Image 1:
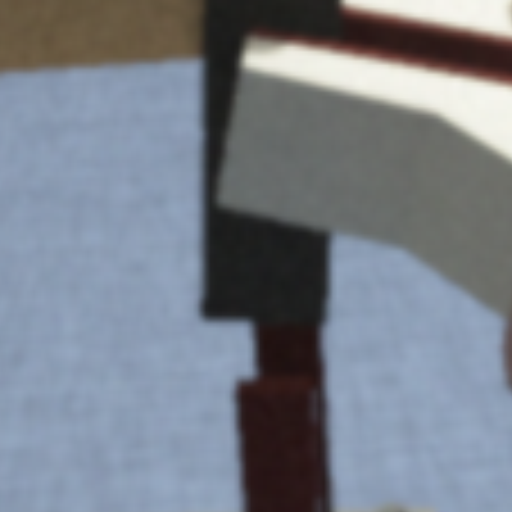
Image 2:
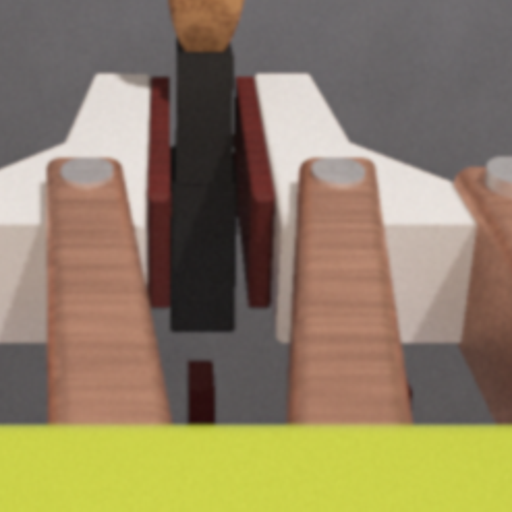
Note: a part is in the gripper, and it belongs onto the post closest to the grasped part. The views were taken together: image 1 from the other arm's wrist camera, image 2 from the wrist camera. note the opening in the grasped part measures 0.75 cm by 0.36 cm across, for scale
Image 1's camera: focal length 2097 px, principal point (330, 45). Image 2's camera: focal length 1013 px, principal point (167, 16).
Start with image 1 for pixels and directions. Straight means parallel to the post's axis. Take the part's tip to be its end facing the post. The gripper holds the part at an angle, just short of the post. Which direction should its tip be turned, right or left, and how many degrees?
Right, 4.9 degrees

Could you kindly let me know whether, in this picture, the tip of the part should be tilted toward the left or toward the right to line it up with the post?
The tip should be tilted toward the right.

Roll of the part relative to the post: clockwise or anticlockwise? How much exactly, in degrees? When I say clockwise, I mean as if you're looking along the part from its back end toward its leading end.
0.0°

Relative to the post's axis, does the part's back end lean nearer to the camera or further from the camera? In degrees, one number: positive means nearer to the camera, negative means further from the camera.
0.5
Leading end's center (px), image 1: (266, 304)
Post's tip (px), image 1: (273, 385)
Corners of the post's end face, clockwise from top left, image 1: (235, 377), (312, 375), (311, 392), (233, 395)
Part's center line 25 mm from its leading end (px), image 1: (273, 40)
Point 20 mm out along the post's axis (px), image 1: (259, 182)
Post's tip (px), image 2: (201, 375)
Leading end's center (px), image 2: (200, 308)
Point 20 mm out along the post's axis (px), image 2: (202, 210)
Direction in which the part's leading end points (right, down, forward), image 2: [0.00, 0.97, 0.23]
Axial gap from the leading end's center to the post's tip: 8 mm
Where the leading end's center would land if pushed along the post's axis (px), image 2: (200, 374)
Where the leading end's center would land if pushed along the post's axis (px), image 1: (271, 385)

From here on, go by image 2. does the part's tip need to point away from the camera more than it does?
no
